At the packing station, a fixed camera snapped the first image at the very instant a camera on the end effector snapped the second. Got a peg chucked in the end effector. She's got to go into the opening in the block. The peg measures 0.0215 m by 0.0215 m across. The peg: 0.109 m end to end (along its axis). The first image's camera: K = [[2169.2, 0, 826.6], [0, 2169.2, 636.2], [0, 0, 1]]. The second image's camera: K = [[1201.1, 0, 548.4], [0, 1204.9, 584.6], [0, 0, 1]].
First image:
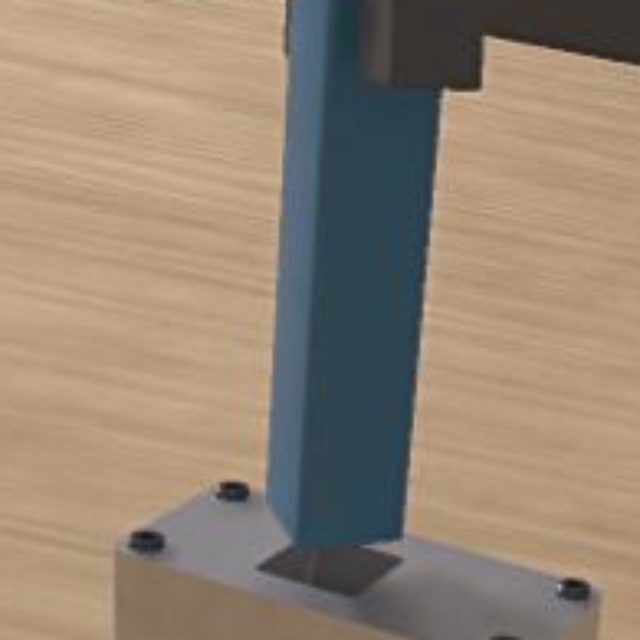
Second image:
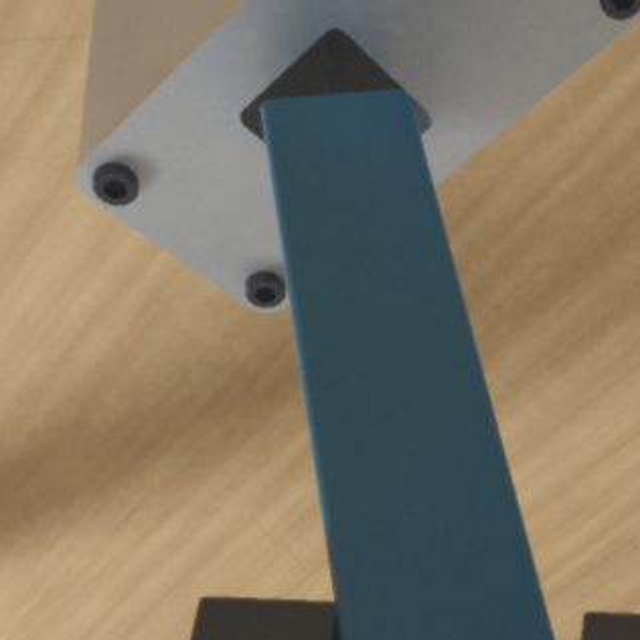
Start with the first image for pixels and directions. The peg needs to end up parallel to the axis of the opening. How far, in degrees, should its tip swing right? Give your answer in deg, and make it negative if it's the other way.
1
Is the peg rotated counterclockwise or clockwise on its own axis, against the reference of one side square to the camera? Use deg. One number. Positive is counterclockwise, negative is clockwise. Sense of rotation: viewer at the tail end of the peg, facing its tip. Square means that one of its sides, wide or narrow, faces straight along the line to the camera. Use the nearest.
21
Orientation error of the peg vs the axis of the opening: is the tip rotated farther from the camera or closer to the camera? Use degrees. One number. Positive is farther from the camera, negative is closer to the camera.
4
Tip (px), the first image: [333, 521]
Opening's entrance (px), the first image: [331, 564]
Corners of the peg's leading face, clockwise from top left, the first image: [266, 501], [366, 492], [401, 541], [299, 551]
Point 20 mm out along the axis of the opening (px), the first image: [336, 470]
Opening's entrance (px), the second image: [337, 119]
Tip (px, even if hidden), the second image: [341, 156]
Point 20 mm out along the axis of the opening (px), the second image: [345, 201]
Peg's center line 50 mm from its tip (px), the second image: [390, 398]
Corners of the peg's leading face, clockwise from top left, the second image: [263, 101], [405, 89], [410, 205], [281, 218]
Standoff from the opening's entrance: 0.92 cm
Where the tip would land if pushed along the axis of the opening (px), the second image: [337, 119]
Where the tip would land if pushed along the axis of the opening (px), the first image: [331, 564]
